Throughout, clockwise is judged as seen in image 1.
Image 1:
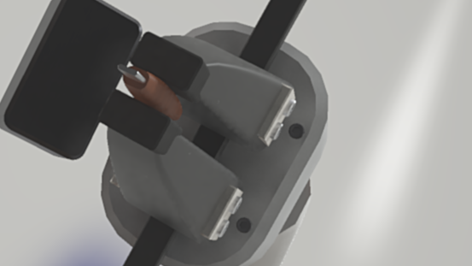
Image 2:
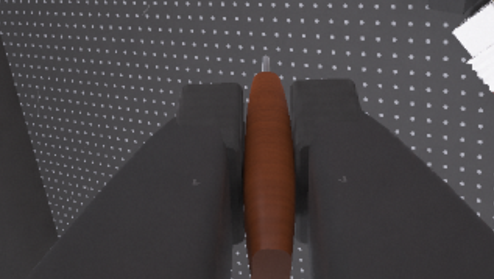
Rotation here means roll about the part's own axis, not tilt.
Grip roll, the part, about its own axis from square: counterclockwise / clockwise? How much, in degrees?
Counterclockwise, 4.2°
